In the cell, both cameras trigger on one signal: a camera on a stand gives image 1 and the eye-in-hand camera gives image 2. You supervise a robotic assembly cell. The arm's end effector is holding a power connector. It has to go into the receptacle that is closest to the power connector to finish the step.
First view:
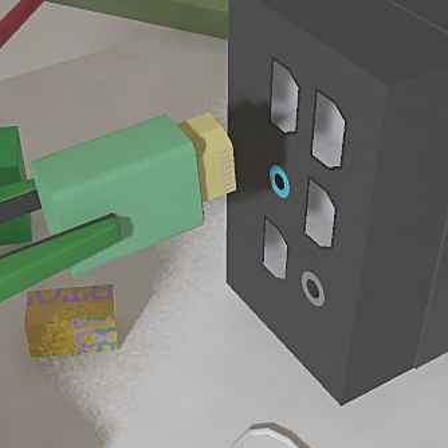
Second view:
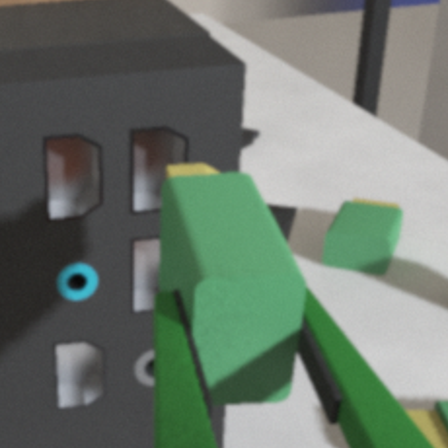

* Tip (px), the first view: (223, 155)
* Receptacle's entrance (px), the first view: (328, 134)
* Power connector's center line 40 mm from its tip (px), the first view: (86, 207)
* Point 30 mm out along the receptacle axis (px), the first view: (242, 164)
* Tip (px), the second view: (194, 206)
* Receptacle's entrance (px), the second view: (158, 170)
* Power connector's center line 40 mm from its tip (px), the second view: (233, 311)
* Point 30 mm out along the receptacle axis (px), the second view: (187, 216)
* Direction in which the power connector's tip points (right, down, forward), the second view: [0.01, -0.53, 0.85]
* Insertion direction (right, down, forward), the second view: [-0.06, -0.45, 0.89]
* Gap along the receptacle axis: 36.0 mm
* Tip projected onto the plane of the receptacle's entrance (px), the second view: (158, 152)
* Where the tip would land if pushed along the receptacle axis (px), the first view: (329, 119)
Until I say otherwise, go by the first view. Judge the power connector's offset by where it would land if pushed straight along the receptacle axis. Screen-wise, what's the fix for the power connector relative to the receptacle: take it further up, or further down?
Take it further down on the screen.
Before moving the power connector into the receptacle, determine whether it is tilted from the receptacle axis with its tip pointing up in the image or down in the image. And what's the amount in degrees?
Up, 1°
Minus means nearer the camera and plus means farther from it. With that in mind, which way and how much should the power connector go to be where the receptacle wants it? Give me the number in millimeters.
+2.9 mm
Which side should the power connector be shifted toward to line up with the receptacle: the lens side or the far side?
the far side
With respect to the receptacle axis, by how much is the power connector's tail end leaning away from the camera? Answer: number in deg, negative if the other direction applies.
7
